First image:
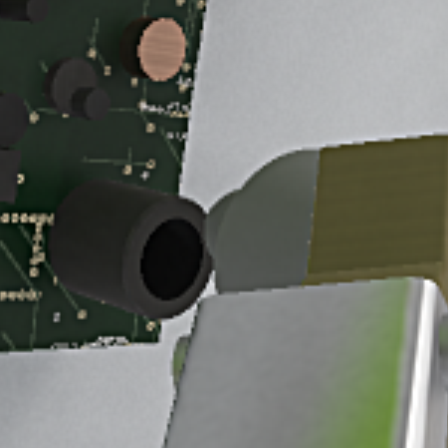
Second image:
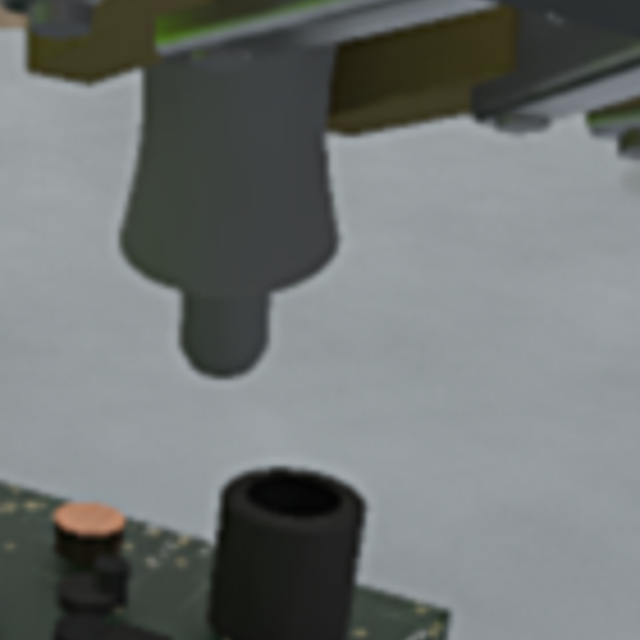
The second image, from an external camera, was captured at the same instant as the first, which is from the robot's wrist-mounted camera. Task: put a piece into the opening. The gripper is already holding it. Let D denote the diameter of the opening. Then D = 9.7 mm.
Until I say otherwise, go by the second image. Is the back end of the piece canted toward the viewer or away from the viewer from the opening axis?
Toward
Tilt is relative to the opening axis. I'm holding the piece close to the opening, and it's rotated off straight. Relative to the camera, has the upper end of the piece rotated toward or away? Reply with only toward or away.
toward
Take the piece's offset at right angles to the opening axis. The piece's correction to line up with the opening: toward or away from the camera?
Away
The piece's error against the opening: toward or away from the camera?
Toward
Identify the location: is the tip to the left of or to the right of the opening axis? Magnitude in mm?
8.4 mm left
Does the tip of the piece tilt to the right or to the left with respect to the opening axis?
Right
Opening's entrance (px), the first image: x=172, y=259
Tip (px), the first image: x=231, y=225
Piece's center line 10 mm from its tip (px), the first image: x=284, y=245
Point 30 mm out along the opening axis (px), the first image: x=368, y=315
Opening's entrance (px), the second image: x=293, y=496
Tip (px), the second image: x=222, y=359
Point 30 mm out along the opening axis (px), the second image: x=331, y=209
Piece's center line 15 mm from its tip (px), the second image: x=228, y=224
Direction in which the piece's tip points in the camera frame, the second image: [0.08, 0.75, 0.66]
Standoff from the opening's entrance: 15.6 mm
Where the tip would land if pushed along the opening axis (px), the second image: x=206, y=504
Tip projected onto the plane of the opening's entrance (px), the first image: x=135, y=202
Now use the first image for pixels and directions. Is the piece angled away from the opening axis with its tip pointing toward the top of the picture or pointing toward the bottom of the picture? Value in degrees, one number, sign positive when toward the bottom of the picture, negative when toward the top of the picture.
-4.0
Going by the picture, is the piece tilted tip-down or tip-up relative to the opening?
tip-up
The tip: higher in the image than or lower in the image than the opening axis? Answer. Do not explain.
Higher
